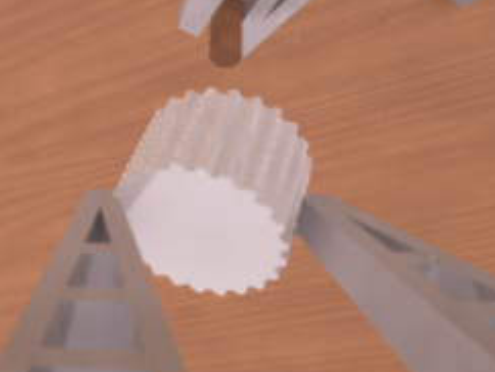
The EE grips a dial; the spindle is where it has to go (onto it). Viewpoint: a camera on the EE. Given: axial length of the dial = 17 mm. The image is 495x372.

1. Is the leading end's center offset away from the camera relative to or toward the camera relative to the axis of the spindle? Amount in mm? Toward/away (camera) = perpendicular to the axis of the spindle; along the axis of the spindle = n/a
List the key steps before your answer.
Leading end at [225, 153], spindle at [225, 54]
Gap along the axis ≈ 22.1 mm
Pushed straight on, it lands at [226, 70]
Its miss has a component of 15.9 px away from the camera
Scale that way ≈ 4.94 px/mm
Offset = 15.9 / 4.94 = 3.2 mm
Answer: 3.2 mm away

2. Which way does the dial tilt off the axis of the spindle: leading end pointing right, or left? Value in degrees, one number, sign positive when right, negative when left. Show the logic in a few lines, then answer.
Leading end at [225, 153]
10 mm back along its center line: [207, 197]
If it were straight, that would be at [224, 199]
The difference has a component of 16.9 px left
At about 7.59 px/mm, that's 16.9 / 7.59 = 2.2 mm
Its back end leans asin(2.2 / 10) = 13° that way, so its leading end points right
Answer: 13

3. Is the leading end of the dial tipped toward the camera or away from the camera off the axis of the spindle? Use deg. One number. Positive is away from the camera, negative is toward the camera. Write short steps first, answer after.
Leading end at [225, 153]
10 mm back along its center line: [207, 197]
If it were straight, that would be at [224, 199]
The difference has a component of 0.3 px away from the camera
At about 5.25 px/mm, that's 0.3 / 5.25 = 0.1 mm
Its back end leans asin(0.1 / 10) = 1° that way, so its leading end points toward the camera
Answer: -1

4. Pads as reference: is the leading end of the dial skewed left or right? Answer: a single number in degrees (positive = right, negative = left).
24

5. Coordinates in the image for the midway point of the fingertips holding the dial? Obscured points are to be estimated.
[203, 208]

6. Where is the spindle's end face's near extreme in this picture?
[225, 40]

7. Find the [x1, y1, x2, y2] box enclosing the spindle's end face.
[208, 40, 242, 67]

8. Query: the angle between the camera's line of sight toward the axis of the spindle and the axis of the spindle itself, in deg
33

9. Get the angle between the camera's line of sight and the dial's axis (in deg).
42
